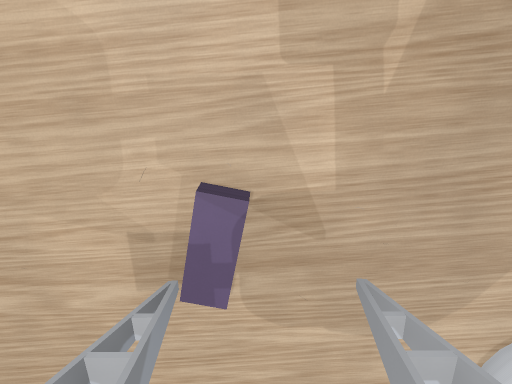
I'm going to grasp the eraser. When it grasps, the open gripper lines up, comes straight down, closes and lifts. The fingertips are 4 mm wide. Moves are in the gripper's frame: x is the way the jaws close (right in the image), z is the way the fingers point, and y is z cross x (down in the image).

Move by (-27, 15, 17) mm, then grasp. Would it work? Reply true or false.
true

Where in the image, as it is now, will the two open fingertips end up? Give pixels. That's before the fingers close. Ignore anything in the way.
(134, 289) and (286, 288)

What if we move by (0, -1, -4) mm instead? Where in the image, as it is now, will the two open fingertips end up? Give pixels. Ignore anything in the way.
(175, 289) and (359, 287)

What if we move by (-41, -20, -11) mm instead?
(52, 256) and (252, 254)

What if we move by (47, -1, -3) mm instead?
(293, 285) and (478, 284)

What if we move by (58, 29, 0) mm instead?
(318, 339) and (488, 338)

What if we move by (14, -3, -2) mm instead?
(210, 280) and (393, 279)
